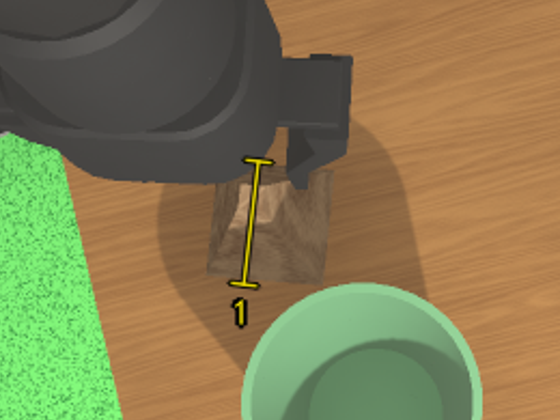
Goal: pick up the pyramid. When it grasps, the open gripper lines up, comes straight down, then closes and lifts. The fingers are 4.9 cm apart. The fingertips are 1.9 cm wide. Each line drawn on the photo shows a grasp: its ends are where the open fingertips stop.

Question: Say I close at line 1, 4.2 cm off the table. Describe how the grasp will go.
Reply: It's held firmly, and lifts cleanly.
